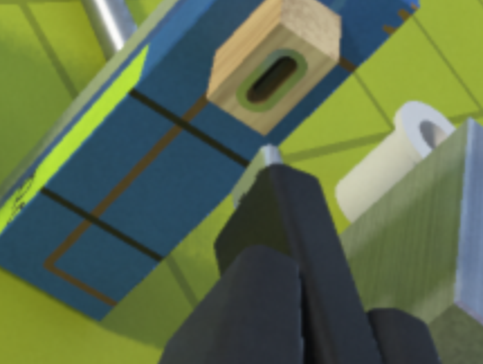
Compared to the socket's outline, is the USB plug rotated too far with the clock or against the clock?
against

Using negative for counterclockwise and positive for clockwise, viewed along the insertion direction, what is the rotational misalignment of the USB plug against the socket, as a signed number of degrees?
-5°

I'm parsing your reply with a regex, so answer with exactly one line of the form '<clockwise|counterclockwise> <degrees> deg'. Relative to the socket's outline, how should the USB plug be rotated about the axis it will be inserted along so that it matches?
clockwise 5 deg

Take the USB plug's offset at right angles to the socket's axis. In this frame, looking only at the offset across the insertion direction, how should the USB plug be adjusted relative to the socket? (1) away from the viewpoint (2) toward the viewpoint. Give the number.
2

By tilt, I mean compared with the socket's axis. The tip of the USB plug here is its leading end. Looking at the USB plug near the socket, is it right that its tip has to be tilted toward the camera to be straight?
Yes

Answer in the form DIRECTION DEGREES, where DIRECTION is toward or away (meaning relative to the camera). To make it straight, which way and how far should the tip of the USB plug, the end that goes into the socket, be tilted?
toward 5

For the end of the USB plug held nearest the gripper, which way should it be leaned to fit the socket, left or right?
left
